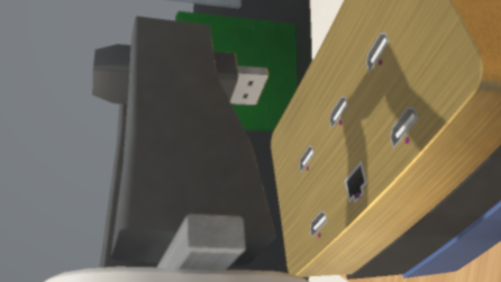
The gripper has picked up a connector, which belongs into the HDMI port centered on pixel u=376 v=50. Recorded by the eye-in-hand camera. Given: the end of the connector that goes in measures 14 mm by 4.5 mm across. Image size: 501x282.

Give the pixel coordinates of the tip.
(261, 84)

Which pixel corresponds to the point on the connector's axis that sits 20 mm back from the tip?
(193, 80)

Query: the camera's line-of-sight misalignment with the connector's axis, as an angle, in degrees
74°

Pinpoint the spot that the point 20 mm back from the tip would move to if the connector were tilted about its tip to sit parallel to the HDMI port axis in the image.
(194, 78)

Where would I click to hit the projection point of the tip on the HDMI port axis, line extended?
(255, 37)

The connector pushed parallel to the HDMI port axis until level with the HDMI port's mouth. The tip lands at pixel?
(389, 93)

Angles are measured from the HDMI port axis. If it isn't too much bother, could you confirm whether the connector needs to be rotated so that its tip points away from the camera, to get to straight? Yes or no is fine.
Yes

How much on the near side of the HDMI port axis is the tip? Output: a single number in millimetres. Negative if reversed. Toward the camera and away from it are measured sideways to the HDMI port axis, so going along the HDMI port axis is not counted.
11.0

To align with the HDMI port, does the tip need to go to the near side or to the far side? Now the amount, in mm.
far side, 11.0 mm

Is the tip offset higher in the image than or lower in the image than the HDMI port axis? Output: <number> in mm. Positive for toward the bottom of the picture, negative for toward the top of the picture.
13.8

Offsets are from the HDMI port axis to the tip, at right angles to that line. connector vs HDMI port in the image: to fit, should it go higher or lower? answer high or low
high

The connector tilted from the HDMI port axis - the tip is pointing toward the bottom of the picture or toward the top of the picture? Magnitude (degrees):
up, 1°
